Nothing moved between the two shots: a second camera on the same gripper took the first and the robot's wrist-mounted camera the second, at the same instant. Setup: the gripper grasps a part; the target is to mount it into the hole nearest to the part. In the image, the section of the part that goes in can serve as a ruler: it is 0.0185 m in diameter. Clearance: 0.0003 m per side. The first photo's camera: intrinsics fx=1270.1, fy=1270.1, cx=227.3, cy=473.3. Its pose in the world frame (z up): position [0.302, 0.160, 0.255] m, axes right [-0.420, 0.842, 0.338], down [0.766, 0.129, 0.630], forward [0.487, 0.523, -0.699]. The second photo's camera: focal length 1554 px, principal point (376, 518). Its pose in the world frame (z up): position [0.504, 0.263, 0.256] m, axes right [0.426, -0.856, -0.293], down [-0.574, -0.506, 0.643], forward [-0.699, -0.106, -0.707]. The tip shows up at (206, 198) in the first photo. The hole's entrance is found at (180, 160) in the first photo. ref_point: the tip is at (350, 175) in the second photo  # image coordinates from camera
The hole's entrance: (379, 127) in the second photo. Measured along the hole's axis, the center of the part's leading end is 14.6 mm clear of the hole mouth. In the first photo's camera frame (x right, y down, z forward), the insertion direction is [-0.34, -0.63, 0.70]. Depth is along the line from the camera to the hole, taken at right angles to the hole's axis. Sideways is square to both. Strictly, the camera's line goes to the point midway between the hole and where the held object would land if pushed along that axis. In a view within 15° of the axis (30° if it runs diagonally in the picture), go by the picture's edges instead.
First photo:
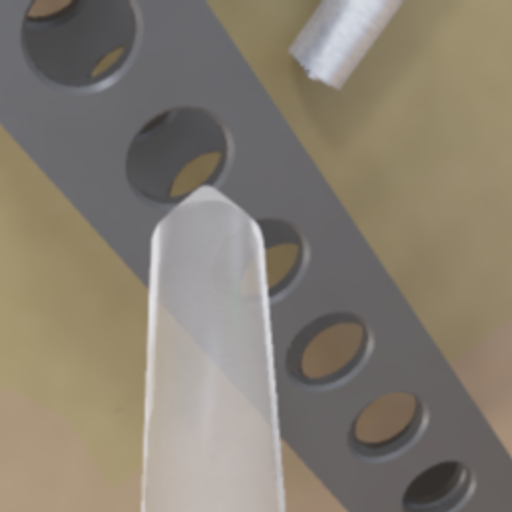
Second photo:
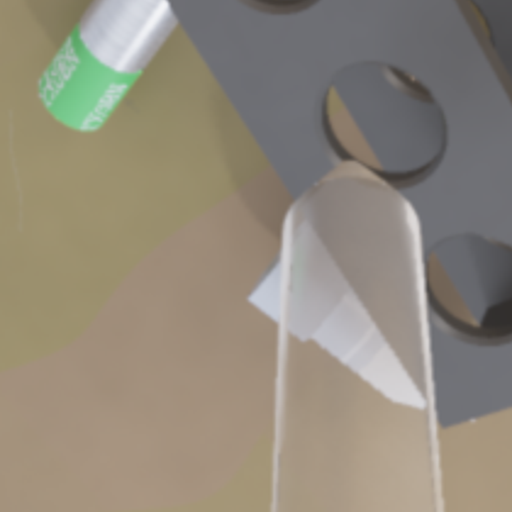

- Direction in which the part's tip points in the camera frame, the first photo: [-0.02, -0.67, 0.74]
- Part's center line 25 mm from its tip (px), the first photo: (208, 277)
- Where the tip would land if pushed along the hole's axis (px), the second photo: (379, 127)
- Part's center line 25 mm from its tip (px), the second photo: (352, 271)
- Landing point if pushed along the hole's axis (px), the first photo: (180, 160)
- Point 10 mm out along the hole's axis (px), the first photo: (197, 185)
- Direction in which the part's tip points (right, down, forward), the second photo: [-0.02, -0.67, 0.74]
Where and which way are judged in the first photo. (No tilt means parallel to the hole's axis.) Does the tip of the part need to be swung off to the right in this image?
No.
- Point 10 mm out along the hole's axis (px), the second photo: (359, 159)
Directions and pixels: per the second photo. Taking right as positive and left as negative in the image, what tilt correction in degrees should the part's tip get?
16.0°
